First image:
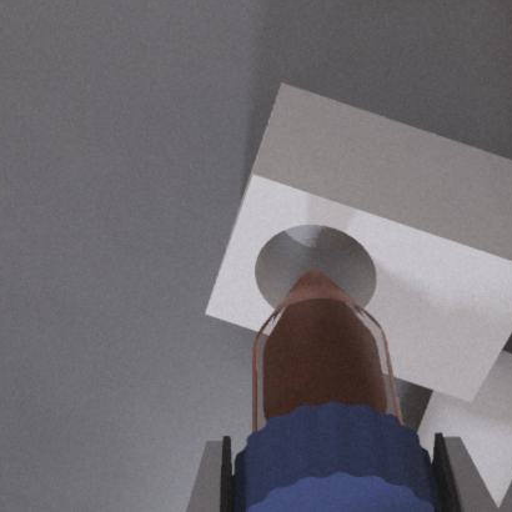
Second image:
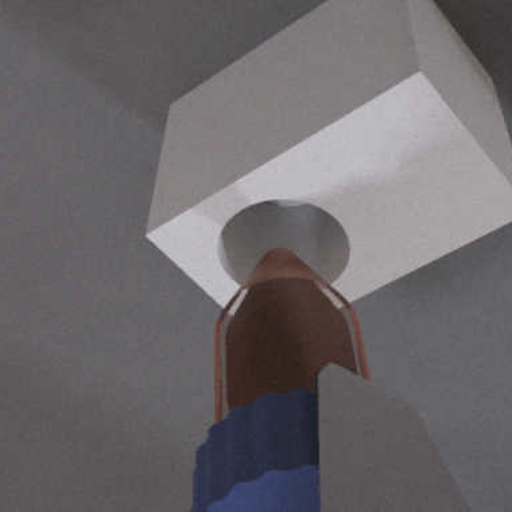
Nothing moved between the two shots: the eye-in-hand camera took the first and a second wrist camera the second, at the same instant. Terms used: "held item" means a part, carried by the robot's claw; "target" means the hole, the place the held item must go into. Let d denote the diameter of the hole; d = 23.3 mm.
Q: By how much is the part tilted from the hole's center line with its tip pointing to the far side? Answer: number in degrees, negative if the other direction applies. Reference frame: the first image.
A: 2

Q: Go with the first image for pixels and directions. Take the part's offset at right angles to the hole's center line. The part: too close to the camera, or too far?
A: Too close

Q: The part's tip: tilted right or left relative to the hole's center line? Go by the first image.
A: left

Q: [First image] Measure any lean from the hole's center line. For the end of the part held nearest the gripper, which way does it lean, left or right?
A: right
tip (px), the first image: [313, 282]
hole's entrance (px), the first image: [315, 276]
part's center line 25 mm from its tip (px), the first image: [321, 371]
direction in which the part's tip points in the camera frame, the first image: [0.00, -0.48, 0.88]
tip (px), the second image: [279, 260]
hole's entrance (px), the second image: [283, 250]
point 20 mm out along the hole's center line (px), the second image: [282, 334]
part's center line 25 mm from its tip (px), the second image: [289, 356]
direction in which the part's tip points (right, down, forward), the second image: [0.00, -0.48, 0.88]
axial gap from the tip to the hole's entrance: 3.2 mm
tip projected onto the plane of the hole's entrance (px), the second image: [279, 248]
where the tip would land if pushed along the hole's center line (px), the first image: [315, 272]
